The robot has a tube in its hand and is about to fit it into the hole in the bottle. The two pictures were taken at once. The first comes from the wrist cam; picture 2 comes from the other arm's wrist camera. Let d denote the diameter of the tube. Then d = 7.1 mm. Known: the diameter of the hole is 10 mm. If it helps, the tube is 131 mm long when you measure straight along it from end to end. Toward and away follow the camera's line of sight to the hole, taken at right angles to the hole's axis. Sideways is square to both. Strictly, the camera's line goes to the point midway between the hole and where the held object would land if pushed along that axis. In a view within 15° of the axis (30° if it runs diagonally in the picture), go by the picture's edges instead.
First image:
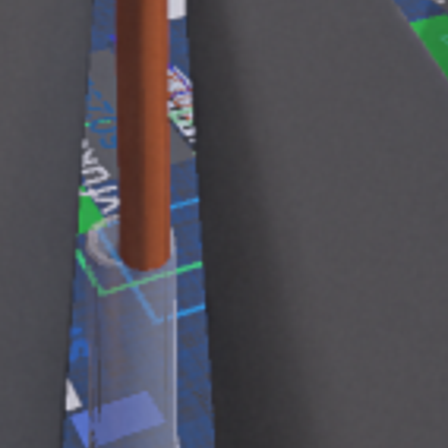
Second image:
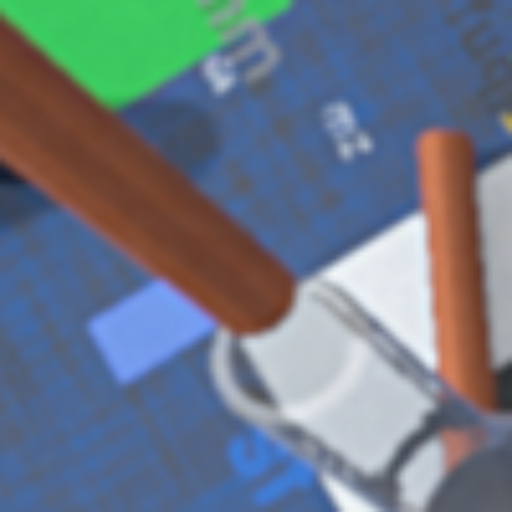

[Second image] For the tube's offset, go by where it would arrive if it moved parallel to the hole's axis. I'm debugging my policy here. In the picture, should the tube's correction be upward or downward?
Downward

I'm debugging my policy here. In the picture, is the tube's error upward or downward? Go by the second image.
Upward

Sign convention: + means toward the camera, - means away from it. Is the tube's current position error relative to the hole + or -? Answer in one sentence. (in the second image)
The error is -.

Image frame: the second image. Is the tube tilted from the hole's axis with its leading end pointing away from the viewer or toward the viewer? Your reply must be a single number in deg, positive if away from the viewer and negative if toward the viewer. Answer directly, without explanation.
0
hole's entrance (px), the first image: (130, 238)
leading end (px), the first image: (144, 253)
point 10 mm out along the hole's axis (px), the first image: (129, 175)
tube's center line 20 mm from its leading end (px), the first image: (143, 121)
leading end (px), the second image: (255, 297)
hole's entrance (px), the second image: (289, 348)
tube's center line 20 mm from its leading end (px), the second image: (134, 196)
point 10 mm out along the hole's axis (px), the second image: (233, 303)
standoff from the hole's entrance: 1 mm
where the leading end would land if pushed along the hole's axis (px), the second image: (260, 301)
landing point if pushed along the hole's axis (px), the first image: (144, 260)

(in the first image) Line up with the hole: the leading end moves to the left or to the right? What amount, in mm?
left, 2 mm

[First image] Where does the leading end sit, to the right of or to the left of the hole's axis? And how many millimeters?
right, 2 mm
